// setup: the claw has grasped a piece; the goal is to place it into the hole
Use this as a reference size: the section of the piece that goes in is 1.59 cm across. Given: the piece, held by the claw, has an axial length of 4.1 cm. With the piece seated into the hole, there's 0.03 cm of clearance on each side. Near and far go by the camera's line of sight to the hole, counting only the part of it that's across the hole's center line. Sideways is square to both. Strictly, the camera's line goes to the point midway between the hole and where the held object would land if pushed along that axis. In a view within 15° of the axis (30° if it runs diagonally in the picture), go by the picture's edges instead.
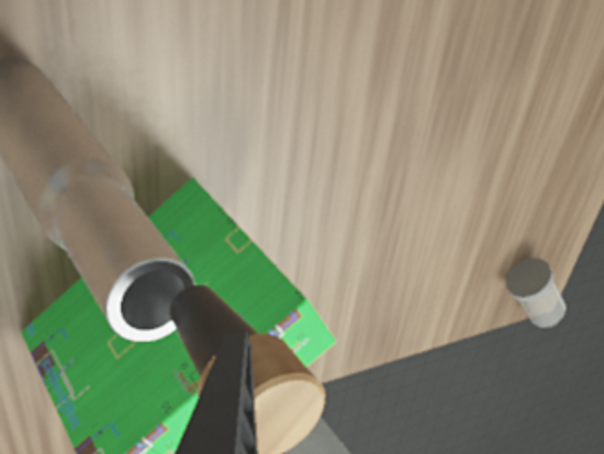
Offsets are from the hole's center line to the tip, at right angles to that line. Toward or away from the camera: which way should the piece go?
Toward the camera
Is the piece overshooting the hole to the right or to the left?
right
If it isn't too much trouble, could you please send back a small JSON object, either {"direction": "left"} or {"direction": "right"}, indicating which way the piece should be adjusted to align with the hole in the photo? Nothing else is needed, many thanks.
{"direction": "left"}
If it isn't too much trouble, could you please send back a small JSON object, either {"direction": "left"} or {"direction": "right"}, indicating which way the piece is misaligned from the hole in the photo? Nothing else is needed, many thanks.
{"direction": "right"}
